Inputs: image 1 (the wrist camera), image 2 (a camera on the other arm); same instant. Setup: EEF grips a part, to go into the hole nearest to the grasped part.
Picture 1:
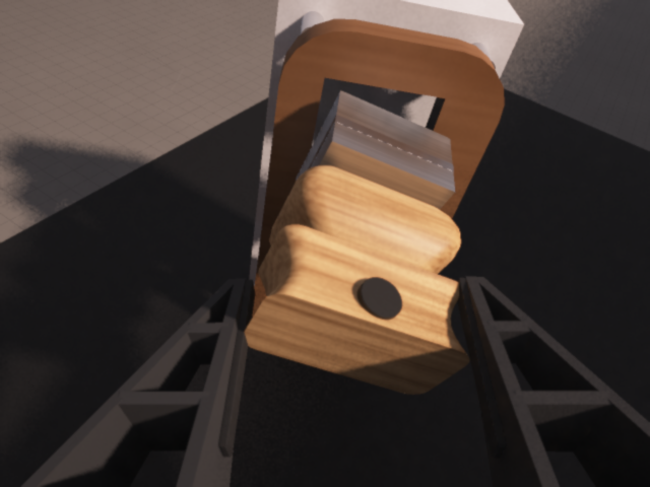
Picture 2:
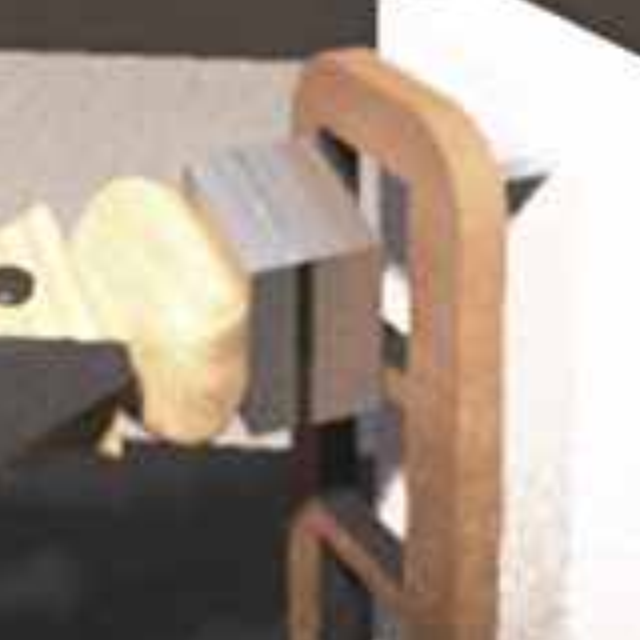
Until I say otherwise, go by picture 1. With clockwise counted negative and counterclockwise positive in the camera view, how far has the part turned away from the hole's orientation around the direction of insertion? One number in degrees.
-13°

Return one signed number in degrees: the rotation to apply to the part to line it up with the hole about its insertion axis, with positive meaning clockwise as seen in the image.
-13

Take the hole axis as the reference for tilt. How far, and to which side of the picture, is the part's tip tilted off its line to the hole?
6° to the right

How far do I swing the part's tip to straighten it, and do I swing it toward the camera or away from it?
3°, away from the camera

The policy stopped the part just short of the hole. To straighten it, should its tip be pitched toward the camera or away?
Its tip should be pitched away from the camera.

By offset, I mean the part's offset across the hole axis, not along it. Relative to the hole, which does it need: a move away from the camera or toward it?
toward

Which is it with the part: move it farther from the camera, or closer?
Move it closer to the camera, 2.5 mm.

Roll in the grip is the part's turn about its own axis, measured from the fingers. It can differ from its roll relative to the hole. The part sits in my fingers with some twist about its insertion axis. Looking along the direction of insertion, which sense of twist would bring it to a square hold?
Counterclockwise

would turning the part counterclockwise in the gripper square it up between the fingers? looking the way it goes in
yes

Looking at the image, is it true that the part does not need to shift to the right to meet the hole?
No
